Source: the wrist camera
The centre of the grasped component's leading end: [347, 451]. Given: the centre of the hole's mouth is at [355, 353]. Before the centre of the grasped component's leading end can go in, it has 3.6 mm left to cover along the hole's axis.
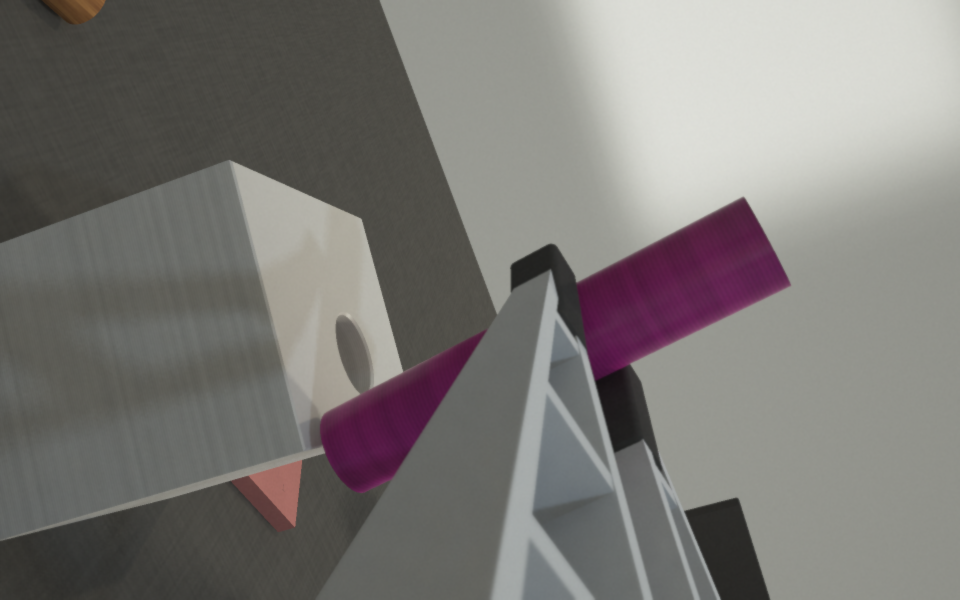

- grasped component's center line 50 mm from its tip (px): [604, 322]
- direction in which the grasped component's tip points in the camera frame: [-0.85, 0.45, 0.26]
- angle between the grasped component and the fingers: 90°
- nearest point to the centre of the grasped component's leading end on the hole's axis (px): [371, 348]
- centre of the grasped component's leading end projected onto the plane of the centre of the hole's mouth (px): [328, 456]
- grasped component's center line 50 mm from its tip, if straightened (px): [627, 370]

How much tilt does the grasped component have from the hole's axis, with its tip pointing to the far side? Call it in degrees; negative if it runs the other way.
5

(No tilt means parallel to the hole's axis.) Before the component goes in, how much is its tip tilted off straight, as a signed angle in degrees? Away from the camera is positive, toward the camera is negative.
+5°

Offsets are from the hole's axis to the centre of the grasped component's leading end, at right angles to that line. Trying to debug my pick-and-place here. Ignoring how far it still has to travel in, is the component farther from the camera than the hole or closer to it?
Closer

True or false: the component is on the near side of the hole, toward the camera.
True

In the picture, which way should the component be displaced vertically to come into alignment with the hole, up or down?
Up

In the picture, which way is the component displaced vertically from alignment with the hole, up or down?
Down

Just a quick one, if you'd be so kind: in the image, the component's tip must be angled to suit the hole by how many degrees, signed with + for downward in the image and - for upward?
-10°

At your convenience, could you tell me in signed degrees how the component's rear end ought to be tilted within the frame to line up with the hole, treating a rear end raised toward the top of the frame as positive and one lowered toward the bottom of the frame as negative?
-10°
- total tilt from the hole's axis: 11°
